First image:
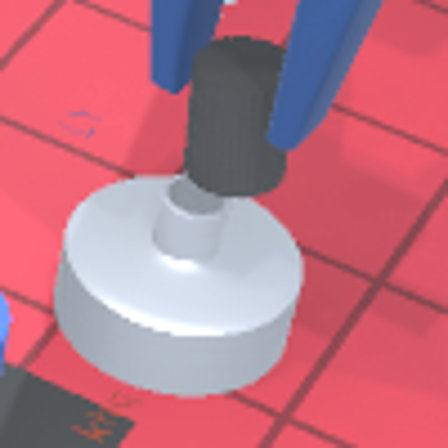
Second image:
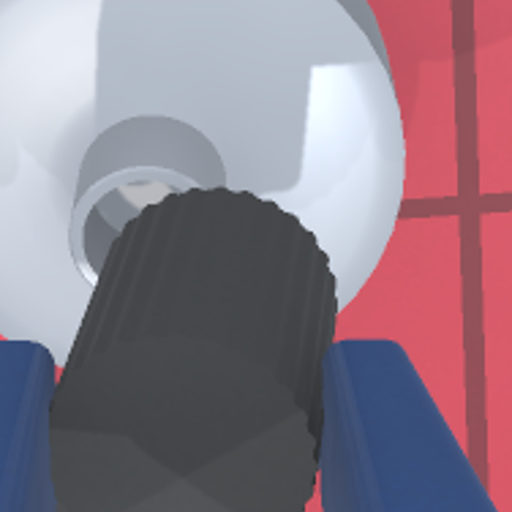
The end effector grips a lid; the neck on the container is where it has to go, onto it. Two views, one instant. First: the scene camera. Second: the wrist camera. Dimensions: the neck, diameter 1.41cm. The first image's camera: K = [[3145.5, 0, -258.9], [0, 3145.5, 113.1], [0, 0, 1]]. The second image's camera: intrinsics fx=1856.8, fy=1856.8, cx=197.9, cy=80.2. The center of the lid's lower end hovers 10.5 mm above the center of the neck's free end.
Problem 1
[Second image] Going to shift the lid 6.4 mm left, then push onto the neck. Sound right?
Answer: Not yet. Swing the lid's back end 6° right, pivoting on its leading end. Then make that move, and push it straight on.
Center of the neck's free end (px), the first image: (196, 195)
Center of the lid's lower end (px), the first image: (234, 168)
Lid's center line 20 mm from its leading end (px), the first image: (242, 85)
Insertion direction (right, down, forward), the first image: [-0.08, 0.77, 0.63]
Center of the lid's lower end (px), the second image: (218, 295)
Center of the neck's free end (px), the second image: (147, 239)
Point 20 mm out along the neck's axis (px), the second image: (136, 352)
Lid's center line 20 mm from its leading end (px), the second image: (187, 421)
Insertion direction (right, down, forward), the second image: [0.02, -0.37, 0.93]
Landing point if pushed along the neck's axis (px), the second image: (219, 239)
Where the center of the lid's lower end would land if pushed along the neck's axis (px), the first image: (225, 208)

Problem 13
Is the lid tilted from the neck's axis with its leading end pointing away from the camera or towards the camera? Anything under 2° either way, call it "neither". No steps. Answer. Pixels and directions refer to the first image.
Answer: Towards

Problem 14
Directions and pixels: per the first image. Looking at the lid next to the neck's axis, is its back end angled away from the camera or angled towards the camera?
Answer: Away
